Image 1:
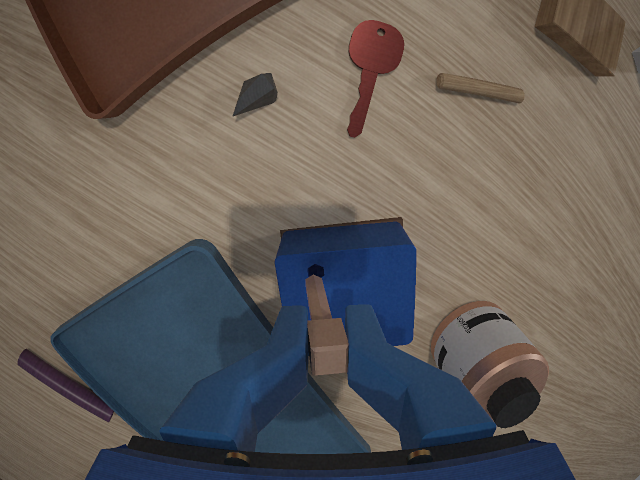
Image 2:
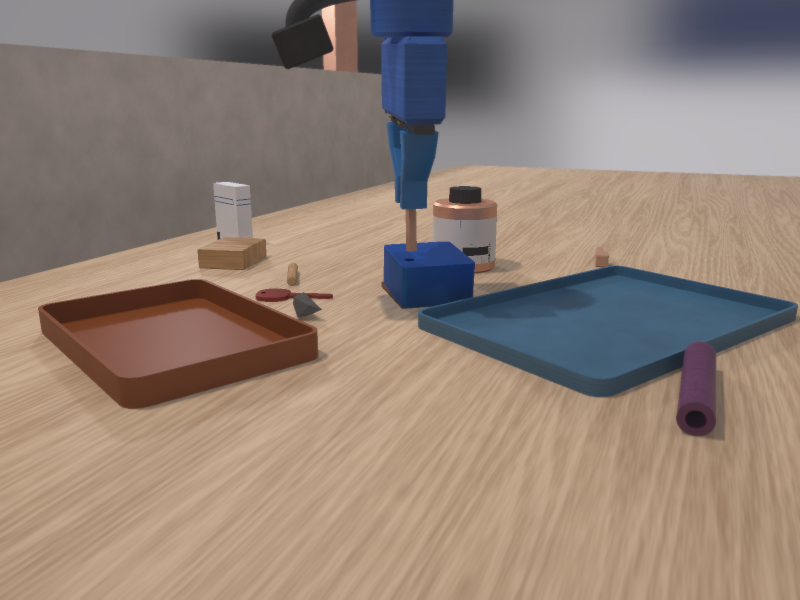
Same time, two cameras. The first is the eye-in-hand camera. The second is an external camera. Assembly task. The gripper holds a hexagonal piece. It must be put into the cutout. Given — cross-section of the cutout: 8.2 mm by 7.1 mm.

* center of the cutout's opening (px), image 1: (315, 272)
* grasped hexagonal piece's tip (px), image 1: (313, 282)
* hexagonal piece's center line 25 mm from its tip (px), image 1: (320, 314)
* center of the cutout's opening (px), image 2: (409, 259)
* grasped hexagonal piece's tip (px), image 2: (411, 250)
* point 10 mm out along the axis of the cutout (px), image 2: (409, 246)
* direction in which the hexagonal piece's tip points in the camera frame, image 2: [0.02, 0.97, 0.23]
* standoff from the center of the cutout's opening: 7.3 mm
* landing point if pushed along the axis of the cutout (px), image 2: (411, 260)
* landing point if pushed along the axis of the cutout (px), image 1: (314, 275)
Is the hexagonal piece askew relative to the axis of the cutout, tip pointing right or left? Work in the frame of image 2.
right
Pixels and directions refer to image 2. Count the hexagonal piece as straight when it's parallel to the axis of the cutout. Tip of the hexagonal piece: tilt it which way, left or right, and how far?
2.4° to the left
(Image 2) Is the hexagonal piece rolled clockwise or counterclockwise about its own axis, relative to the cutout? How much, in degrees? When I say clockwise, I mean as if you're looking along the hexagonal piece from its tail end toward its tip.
4.2 degrees clockwise
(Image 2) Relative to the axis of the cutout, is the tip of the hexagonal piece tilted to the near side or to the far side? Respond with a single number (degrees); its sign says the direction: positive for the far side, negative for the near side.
-6.5
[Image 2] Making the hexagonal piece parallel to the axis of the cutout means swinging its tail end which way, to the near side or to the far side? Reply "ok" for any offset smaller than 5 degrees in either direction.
near side
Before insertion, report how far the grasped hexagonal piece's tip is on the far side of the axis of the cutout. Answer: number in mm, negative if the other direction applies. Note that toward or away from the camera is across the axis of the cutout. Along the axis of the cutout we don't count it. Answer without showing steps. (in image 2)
-0.5
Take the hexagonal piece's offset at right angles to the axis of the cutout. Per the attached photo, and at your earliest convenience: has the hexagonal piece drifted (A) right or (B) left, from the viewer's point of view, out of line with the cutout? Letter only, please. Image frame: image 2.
A
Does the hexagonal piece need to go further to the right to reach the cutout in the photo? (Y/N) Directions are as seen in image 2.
N
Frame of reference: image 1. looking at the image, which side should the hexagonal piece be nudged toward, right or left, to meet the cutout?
right
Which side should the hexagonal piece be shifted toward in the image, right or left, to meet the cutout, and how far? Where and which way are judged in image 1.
Right, 0.7 mm
